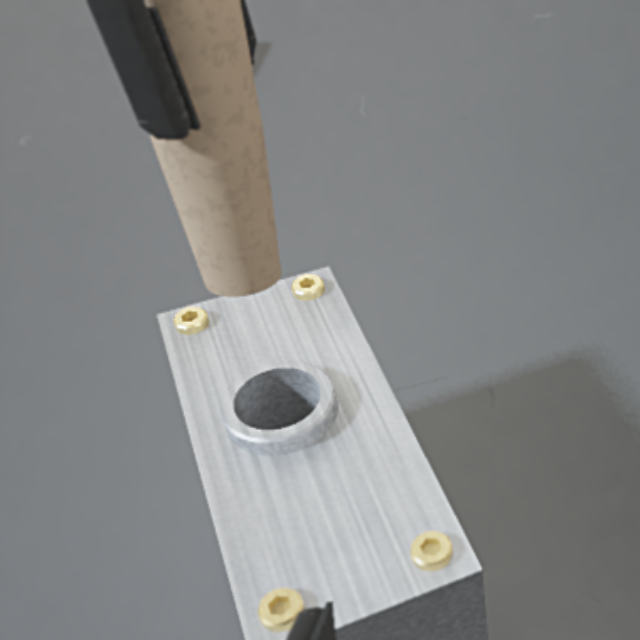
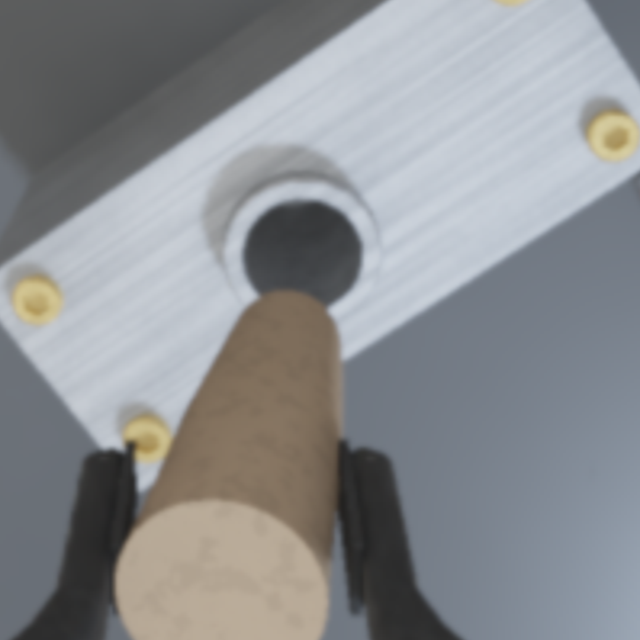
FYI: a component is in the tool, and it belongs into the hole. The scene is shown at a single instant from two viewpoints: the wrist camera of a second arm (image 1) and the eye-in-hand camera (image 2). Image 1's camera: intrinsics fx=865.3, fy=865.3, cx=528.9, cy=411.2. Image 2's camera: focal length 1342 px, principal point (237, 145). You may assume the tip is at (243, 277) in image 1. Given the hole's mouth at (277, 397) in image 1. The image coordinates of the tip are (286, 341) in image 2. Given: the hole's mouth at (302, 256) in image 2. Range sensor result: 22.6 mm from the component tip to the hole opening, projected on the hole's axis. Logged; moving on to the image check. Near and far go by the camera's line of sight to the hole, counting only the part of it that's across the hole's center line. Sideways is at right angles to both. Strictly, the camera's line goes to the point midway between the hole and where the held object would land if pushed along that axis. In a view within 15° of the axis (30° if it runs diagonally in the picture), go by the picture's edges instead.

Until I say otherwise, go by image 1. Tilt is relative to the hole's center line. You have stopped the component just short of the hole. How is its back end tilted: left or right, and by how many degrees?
Right, 3°
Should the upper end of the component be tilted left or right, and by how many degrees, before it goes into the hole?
Left, 3 degrees
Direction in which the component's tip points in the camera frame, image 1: [0.00, 0.77, 0.63]
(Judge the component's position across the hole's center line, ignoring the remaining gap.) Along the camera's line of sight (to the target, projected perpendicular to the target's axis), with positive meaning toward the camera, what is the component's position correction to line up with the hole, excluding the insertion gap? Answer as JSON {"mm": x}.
{"mm": 2.6}
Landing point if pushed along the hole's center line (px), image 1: (278, 386)
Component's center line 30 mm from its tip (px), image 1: (191, 65)
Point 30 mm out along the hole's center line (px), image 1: (228, 247)
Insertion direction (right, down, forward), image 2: [0.00, -0.25, 0.97]
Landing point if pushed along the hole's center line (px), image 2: (280, 263)
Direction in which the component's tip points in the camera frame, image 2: [0.14, -0.27, 0.95]
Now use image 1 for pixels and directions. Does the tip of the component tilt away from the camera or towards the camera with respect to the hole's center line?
Towards
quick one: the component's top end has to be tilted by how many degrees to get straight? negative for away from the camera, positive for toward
+7°
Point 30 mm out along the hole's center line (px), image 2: (317, 364)
